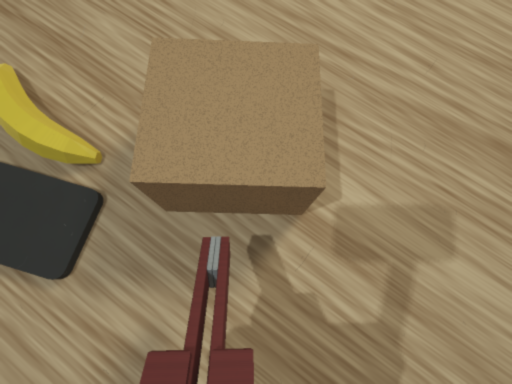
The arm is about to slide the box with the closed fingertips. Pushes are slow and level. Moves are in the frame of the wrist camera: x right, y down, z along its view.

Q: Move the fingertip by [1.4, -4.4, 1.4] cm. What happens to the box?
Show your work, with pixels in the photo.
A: The push goes from [217, 245] to [245, 164].
In the photo, it goes mostly up.
The center of mass is at [235, 135]. Projected to the push's height, it's at [233, 115].
The push's line passes right of the center of mass.
Pushing up, right of the center of mass, turns it counterclockwise.
Answer: It slides, and turns counterclockwise by about 5° (seen from above).
